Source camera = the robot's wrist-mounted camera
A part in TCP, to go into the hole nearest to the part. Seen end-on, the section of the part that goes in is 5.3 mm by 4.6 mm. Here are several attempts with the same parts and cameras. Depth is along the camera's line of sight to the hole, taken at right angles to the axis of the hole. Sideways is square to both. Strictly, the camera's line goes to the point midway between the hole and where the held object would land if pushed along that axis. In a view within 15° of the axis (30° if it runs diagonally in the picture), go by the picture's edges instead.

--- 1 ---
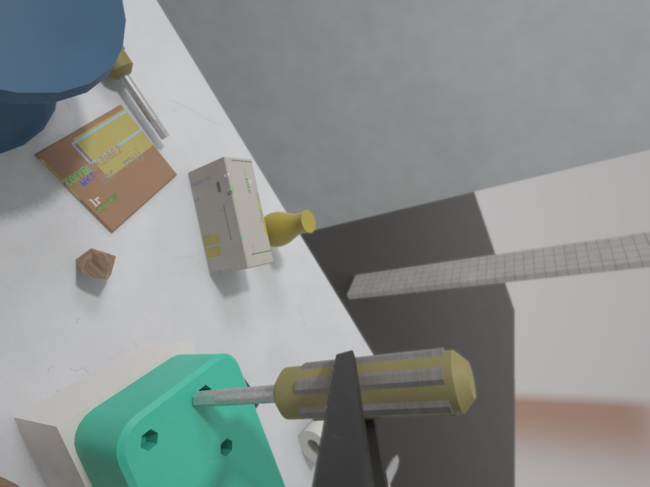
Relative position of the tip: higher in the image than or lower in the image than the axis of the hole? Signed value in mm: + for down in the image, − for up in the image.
1.8
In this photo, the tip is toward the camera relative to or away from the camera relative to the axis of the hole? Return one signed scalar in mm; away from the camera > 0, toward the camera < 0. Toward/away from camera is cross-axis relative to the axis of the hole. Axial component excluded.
-3.1
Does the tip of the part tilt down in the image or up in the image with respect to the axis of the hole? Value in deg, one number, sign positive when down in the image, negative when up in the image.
6
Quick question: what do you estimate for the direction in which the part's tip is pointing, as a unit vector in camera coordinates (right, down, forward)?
[-0.88, 0.22, 0.41]

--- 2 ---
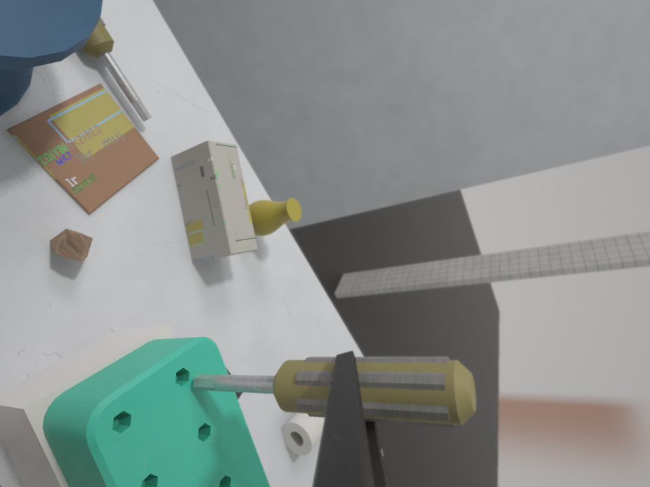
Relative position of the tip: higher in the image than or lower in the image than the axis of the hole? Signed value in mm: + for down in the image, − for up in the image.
1.4
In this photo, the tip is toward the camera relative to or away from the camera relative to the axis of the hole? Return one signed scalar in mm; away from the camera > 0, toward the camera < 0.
5.2
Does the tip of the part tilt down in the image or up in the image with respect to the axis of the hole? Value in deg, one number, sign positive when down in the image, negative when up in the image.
0
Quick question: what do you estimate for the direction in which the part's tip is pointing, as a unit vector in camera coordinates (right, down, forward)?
[-0.89, 0.13, 0.44]

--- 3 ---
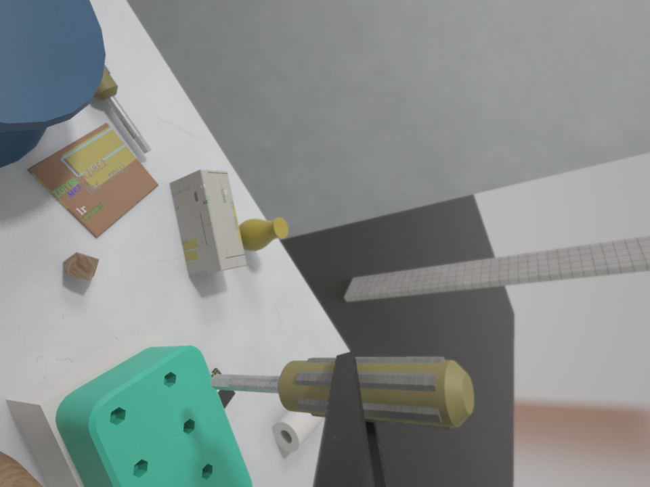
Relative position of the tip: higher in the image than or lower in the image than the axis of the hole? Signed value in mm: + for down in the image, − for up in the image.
0.0
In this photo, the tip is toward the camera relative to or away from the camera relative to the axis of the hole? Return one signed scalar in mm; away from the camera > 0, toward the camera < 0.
0.0
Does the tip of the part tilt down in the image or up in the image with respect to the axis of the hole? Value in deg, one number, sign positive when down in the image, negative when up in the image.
0
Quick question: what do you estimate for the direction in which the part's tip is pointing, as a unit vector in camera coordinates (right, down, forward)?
[-0.81, 0.17, 0.55]

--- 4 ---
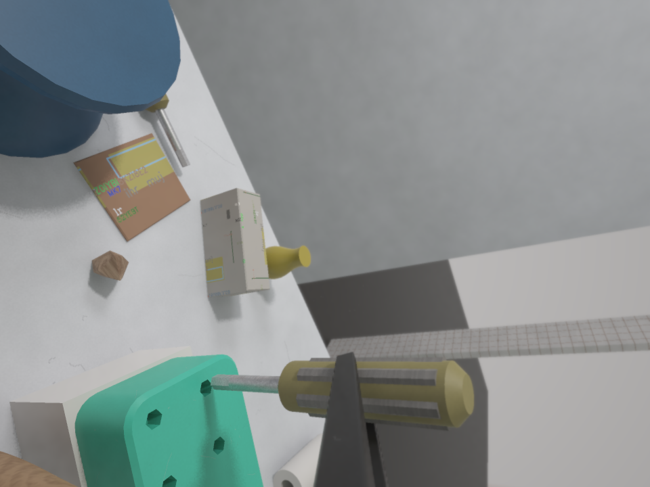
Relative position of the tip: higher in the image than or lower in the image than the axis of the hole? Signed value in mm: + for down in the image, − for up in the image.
-2.1
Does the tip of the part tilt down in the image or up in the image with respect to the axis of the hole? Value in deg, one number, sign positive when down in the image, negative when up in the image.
-2
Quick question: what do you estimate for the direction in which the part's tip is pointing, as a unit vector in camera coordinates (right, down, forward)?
[-0.81, 0.17, 0.55]

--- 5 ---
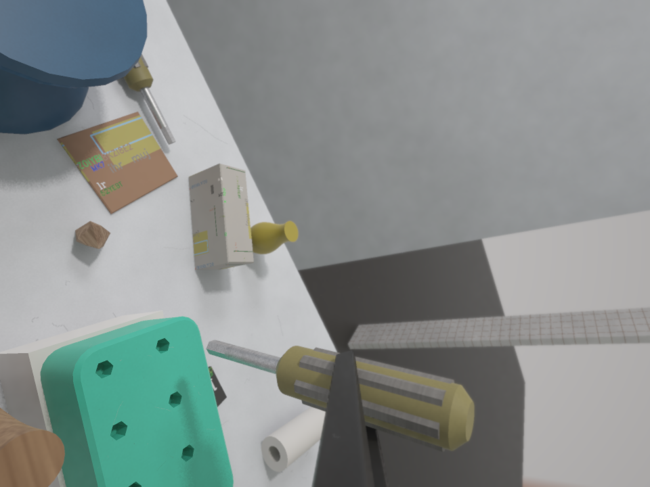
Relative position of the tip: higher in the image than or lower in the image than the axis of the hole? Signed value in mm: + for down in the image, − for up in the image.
0.9
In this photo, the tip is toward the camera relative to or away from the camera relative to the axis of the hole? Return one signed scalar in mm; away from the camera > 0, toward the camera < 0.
3.5
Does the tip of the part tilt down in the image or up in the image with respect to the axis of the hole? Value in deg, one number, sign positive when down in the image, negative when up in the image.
-12
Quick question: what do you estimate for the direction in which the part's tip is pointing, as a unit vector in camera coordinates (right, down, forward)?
[-0.84, -0.04, 0.55]
